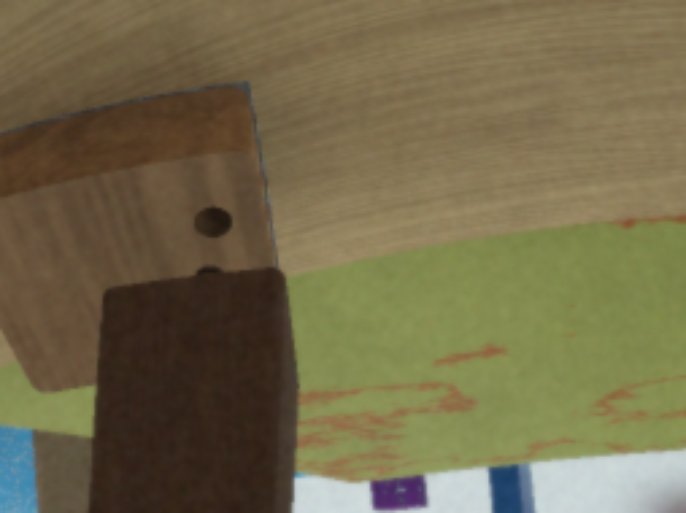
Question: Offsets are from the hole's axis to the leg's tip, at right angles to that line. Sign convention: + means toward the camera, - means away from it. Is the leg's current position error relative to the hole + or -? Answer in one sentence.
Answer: The error is -.
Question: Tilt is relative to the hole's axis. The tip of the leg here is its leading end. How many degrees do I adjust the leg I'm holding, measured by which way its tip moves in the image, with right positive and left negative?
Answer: -2°
